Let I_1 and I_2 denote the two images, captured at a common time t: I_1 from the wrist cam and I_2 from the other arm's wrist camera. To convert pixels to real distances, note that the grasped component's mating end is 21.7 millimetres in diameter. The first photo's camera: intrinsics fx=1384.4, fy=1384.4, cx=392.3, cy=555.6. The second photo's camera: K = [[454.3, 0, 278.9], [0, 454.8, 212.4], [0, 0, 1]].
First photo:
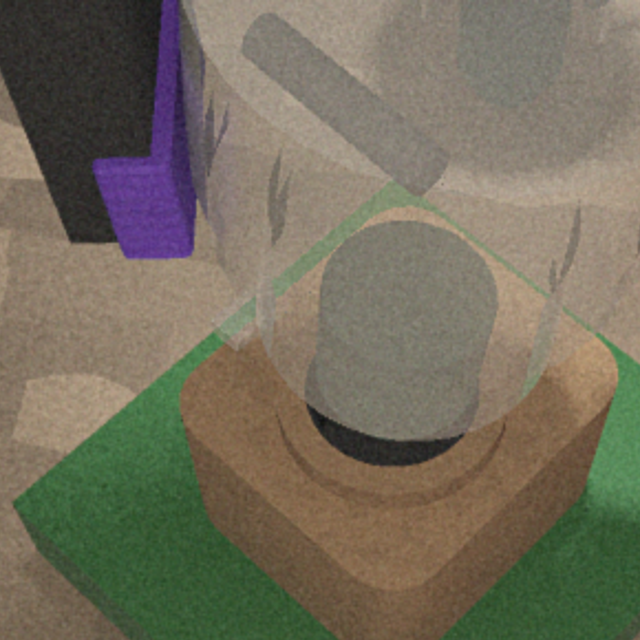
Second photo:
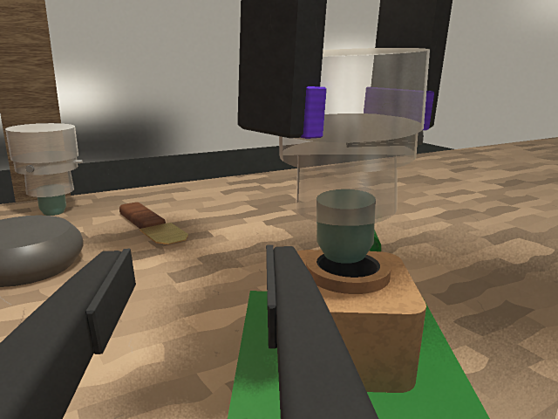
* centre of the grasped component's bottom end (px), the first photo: (392, 388)
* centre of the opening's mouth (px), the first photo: (392, 388)
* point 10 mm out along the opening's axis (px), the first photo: (393, 350)
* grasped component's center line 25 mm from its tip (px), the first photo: (411, 283)
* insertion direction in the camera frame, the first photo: [-0.01, 0.40, 0.92]
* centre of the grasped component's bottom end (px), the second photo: (344, 253)
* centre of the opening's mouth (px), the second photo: (348, 263)
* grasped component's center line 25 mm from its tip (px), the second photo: (345, 192)
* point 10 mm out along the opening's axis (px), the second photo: (349, 239)
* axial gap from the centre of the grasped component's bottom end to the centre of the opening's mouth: 3.4 mm
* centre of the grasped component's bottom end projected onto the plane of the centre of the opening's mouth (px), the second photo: (344, 261)
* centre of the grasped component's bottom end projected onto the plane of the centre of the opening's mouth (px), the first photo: (392, 401)
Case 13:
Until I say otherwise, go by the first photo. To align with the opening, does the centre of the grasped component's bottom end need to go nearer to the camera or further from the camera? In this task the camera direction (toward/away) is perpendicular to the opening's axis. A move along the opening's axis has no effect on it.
further
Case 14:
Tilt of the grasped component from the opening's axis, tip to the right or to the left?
left
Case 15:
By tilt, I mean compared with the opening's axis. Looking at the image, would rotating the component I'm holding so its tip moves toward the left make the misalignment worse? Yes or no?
Yes
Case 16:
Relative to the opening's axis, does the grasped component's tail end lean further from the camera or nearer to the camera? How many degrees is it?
0 degrees
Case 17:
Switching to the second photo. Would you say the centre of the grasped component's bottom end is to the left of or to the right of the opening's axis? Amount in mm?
1.5 mm left
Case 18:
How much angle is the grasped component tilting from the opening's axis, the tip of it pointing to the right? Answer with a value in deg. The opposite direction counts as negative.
3
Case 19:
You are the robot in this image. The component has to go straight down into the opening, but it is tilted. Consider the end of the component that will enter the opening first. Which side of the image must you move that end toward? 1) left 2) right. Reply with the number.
1
